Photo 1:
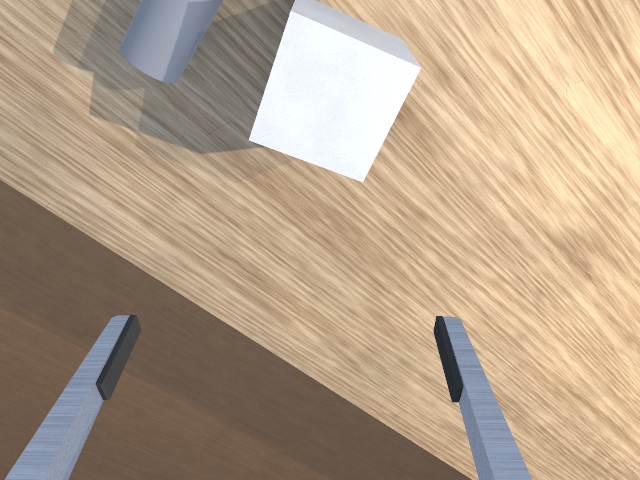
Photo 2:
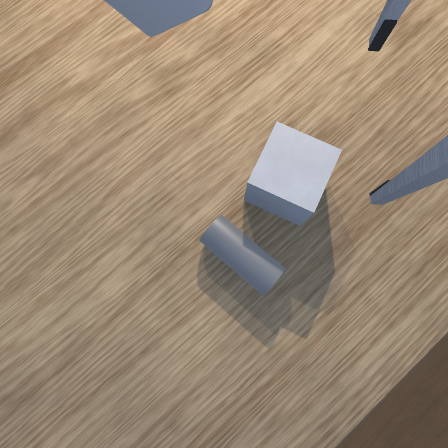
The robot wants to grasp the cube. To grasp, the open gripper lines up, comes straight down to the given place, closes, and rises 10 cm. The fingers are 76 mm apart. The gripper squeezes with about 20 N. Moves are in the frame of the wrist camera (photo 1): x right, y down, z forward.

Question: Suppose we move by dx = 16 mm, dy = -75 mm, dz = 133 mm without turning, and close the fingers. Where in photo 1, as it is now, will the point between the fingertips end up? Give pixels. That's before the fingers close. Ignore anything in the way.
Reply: (332, 141)

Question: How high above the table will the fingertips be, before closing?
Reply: 10 mm

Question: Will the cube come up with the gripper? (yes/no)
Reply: no
